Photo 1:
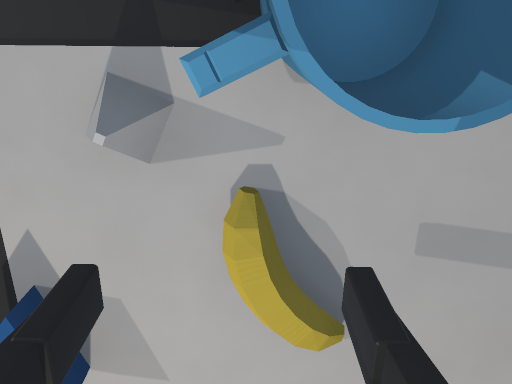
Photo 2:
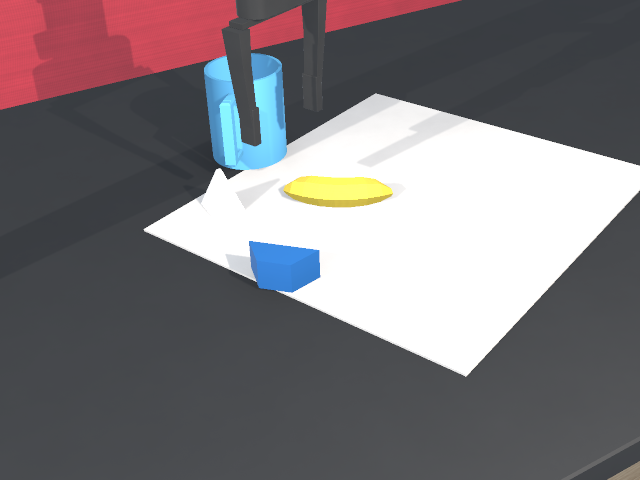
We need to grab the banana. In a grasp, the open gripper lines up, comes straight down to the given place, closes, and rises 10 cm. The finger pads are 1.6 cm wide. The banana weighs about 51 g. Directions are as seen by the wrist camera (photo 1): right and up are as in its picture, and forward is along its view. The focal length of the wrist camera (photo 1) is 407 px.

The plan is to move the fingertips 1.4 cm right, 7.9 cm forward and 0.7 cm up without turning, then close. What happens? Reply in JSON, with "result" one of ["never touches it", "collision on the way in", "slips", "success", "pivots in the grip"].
{"result": "success"}
